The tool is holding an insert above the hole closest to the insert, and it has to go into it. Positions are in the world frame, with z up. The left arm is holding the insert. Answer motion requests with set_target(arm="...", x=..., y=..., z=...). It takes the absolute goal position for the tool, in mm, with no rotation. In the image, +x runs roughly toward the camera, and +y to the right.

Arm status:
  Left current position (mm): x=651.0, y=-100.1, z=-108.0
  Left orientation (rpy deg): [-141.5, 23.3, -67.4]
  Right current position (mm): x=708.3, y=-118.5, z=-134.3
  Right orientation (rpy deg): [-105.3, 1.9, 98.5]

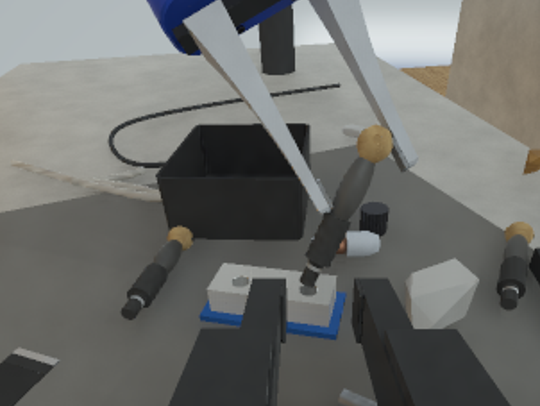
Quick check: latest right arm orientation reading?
[-105.3, 1.9, 98.5]
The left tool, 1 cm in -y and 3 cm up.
set_target(arm="left", x=651.0, y=-110.1, z=-78.0)
